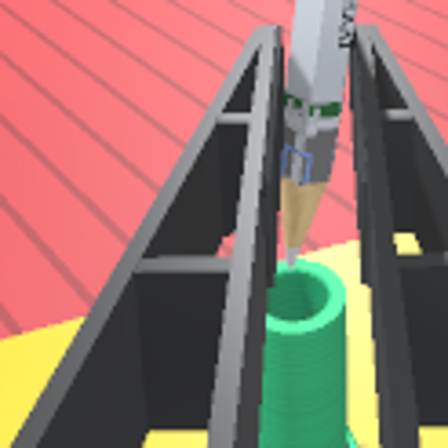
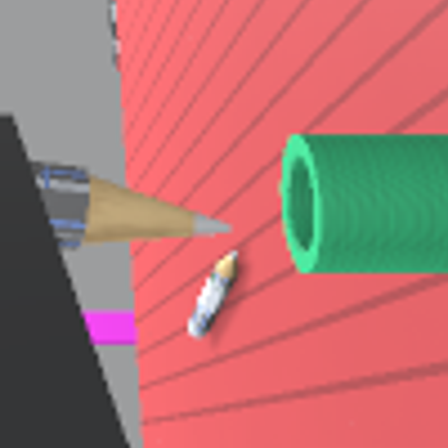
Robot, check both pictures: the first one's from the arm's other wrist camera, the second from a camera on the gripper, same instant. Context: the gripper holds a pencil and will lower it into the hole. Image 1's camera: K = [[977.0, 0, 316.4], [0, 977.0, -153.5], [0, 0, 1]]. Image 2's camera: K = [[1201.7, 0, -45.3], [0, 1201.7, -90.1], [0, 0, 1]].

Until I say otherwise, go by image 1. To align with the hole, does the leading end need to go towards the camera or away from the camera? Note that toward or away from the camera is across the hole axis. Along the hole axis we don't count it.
away
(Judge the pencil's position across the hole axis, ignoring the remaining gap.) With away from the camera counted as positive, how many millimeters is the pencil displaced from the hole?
-5.6 mm
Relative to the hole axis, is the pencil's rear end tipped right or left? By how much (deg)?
8° right
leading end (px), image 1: (290, 266)
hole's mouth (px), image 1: (294, 294)
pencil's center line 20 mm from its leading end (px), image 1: (305, 155)
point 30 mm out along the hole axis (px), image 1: (288, 133)
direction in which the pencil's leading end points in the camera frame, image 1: [-0.12, 0.95, 0.27]
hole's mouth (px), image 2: (299, 202)
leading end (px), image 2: (229, 228)
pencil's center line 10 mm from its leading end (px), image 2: (147, 217)
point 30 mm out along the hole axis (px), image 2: (59, 203)
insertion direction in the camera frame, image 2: [1.00, 0.00, 0.00]
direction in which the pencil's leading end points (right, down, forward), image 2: [0.99, 0.14, 0.04]
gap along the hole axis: 10.0 mm
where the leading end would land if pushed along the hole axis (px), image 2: (312, 228)
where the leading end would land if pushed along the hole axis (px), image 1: (292, 319)
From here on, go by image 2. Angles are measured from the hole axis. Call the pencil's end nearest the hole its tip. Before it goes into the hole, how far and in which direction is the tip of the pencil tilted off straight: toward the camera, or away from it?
4° away from the camera
